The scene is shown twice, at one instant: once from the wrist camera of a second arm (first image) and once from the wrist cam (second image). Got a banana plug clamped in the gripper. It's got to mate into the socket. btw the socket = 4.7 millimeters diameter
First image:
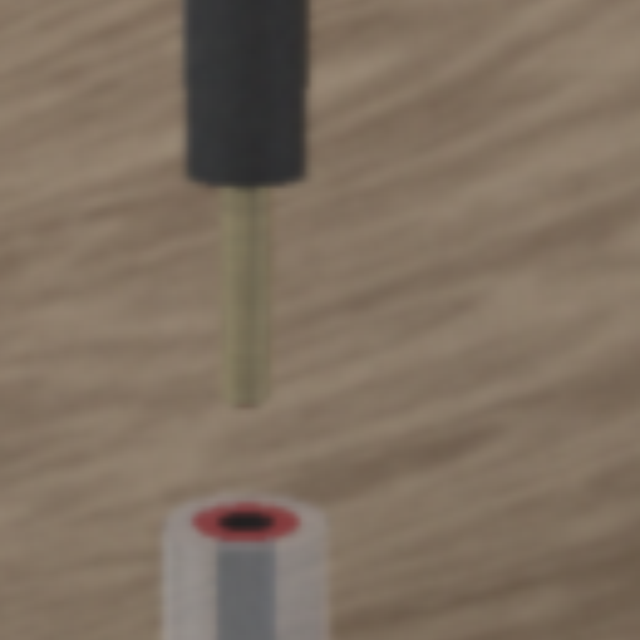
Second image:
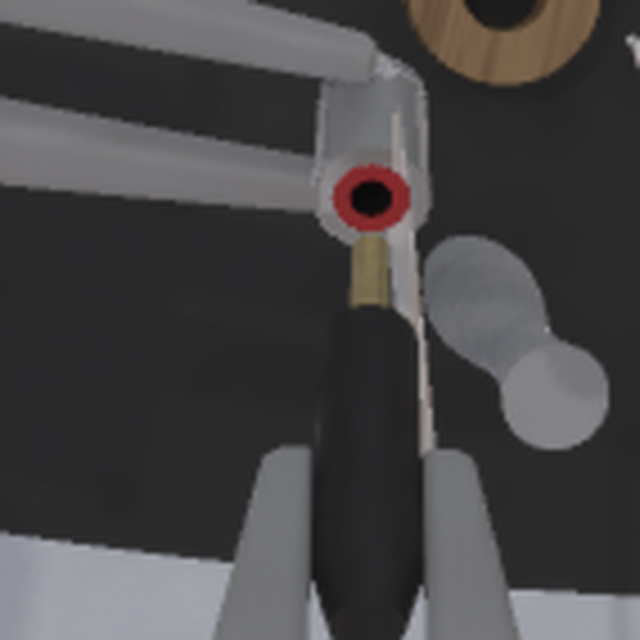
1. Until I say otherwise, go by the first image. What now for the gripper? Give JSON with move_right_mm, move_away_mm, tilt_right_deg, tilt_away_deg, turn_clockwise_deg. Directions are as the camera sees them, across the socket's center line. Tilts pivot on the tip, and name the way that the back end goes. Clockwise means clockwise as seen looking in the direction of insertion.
{"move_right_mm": 0.0, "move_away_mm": 0.0, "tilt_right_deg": 0, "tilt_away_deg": 0, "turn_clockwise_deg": 0}
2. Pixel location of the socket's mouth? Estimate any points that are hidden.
(246, 522)
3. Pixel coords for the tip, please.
(246, 403)
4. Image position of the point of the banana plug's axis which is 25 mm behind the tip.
(246, 84)
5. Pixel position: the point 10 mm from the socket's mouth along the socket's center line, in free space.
(246, 401)
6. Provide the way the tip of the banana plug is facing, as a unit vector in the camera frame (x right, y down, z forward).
[0.00, 0.99, 0.12]
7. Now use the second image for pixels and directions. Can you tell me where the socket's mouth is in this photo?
(371, 198)
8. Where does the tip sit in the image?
(370, 246)
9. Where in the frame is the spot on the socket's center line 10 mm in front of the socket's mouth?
(370, 246)
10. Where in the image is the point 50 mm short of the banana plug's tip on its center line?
(367, 562)
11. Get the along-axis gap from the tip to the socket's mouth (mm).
9.9 mm
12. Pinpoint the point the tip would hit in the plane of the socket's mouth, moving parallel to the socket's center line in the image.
(371, 198)
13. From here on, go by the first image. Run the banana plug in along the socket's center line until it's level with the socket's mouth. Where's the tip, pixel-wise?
(246, 522)
